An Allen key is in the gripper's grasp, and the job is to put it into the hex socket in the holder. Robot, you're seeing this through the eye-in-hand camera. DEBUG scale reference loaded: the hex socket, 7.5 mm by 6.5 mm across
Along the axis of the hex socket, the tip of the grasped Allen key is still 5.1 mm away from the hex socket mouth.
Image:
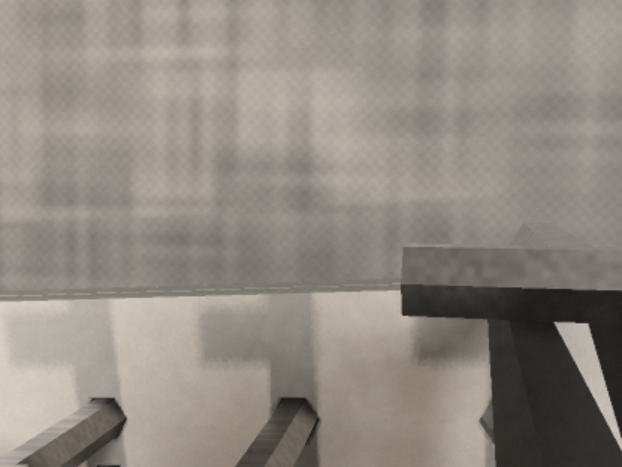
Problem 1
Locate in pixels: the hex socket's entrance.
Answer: (506,422)

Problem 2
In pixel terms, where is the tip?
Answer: (535,245)

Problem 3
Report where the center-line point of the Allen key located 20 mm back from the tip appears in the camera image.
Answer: (550,261)

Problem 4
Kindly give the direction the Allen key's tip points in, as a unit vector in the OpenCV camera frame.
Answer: [0.25, -0.13, 0.96]

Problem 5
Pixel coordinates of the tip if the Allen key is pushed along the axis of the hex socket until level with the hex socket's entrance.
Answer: (531,242)

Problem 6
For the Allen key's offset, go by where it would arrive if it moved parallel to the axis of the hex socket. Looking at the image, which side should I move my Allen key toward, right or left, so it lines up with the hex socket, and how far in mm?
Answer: Left, 2.2 mm

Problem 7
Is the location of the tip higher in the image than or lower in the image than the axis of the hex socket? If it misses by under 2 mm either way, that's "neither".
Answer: Higher

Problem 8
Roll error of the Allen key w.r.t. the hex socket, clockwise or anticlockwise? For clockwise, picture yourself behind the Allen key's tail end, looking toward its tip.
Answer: Clockwise

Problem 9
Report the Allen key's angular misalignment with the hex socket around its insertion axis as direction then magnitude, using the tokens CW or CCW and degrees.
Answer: CW 3.2

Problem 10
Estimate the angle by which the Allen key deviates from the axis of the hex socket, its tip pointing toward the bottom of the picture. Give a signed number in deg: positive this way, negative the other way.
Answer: -0.8

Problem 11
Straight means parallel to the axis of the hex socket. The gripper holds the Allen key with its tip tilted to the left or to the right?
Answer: The tip is tilted to the right.

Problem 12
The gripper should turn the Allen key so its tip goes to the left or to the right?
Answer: So the tip goes to the left.

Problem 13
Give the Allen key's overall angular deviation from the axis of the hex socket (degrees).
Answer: 3.0
